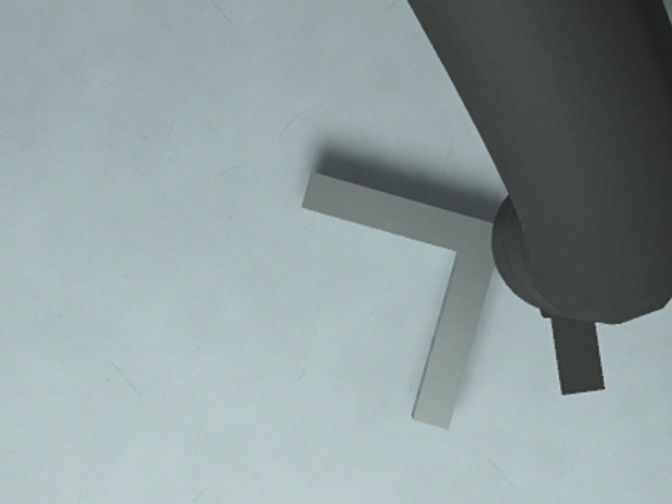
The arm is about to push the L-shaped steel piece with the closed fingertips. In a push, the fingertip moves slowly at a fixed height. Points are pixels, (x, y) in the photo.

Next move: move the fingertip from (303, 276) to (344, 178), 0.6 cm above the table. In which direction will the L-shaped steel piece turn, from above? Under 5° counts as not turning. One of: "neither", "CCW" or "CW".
CW
